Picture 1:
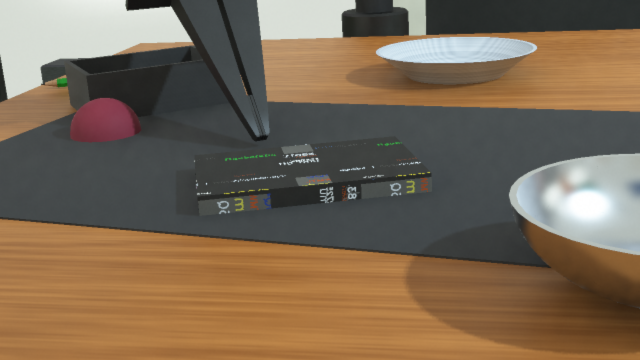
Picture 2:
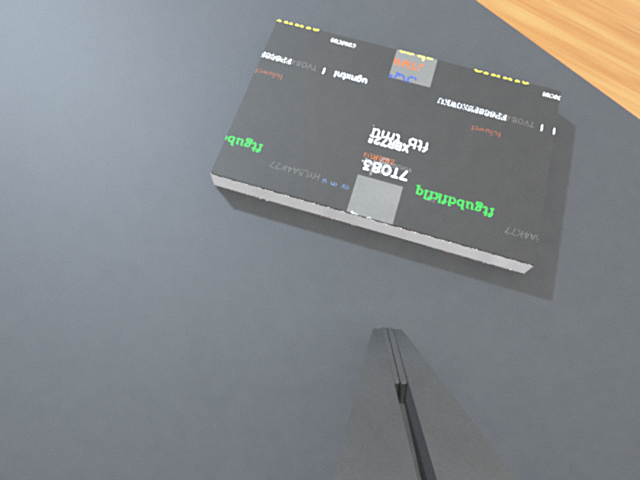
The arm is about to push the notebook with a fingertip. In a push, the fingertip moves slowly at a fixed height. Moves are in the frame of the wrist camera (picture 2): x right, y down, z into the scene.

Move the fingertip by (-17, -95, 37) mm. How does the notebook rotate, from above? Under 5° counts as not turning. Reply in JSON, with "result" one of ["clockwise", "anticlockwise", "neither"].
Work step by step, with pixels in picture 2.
The push goes from (386, 336) to (335, 99).
In picture 2, it goes mostly up.
The center of mass is at (391, 137).
The push's line passes left of the center of mass.
Pushing up, left of the center of mass, turns it clockwise.
Answer: {"result": "clockwise"}
